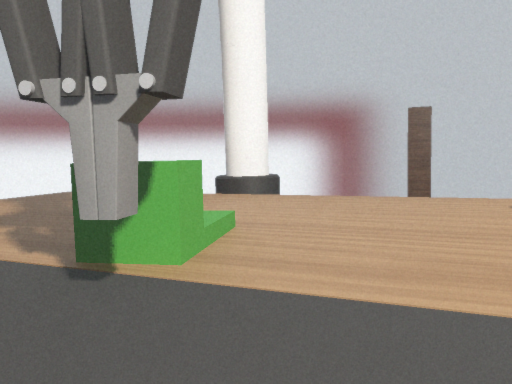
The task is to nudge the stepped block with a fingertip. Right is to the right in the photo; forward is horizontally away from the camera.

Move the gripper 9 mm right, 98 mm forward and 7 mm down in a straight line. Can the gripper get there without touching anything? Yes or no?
No
